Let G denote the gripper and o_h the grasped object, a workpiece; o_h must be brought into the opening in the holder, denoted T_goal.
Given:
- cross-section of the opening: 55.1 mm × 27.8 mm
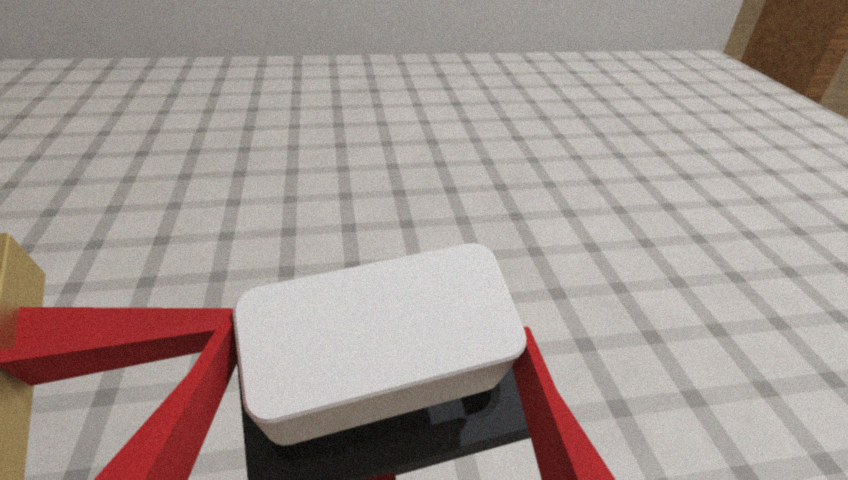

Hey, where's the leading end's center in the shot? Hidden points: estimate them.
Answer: x=379, y=359
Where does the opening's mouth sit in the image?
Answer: x=378, y=377
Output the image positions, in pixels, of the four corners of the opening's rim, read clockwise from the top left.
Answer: x=259, y=349, x=465, y=305, x=499, y=405, x=272, y=465
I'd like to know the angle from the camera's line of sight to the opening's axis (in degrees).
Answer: 17°
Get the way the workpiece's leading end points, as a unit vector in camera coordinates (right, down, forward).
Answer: [-0.10, 0.51, 0.86]
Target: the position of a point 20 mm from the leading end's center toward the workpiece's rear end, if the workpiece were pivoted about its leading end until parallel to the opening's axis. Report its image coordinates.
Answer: x=381, y=326
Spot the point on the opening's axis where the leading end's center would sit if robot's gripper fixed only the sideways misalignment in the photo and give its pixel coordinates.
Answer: x=379, y=361
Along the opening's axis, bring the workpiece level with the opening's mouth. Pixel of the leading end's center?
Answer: x=378, y=375
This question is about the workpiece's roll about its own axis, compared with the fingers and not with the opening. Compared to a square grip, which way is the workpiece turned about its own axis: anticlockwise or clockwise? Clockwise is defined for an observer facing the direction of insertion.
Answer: Anticlockwise
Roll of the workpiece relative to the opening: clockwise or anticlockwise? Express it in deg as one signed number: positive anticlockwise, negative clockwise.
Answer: 1
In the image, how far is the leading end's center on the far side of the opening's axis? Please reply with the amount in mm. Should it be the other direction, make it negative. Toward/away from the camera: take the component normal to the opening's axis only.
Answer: 0.4
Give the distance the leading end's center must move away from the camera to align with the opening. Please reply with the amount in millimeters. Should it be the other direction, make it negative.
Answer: -0.4
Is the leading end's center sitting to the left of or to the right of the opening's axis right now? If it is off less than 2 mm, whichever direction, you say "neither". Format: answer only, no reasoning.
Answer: neither
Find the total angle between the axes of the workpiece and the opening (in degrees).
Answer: 1°
